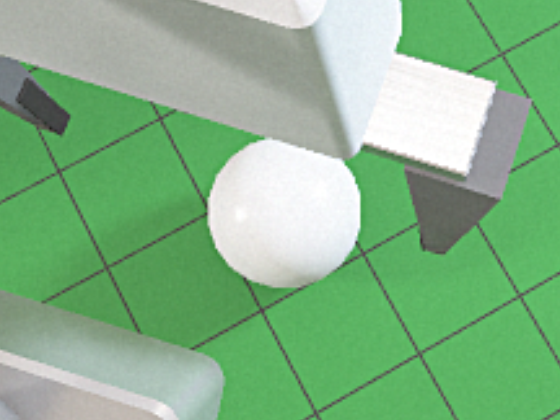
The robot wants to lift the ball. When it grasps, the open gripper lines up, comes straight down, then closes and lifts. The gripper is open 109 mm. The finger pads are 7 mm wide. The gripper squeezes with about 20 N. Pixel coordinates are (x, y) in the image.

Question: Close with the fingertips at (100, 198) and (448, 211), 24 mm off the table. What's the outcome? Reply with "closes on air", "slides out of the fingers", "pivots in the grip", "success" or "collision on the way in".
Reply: success
